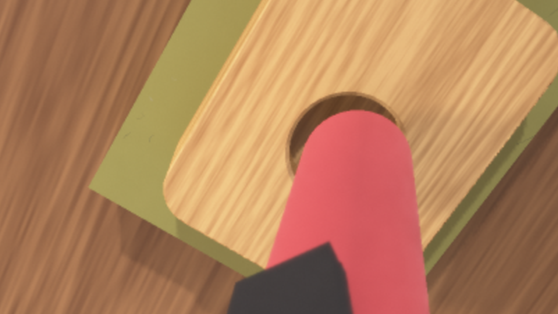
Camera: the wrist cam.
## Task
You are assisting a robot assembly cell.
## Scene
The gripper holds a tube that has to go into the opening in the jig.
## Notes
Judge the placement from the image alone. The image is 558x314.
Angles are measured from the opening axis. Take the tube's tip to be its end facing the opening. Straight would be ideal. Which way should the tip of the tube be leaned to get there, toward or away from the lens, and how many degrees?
Toward the lens, 3°

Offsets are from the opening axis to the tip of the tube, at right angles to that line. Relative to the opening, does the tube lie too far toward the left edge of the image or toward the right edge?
It lies too far toward the right edge.

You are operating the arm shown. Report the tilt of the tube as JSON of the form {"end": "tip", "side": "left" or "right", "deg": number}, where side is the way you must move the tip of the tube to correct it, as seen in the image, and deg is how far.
{"end": "tip", "side": "left", "deg": 6}
